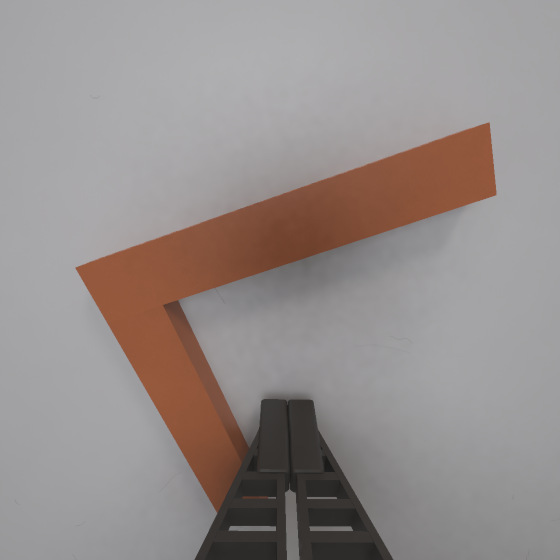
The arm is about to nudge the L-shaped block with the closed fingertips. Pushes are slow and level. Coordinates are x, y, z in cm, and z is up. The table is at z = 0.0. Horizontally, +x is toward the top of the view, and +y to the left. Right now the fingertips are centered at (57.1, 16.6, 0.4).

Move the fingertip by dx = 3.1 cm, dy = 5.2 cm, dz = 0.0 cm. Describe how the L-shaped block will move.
It slides, and turns clockwise by about 25° (seen from above).
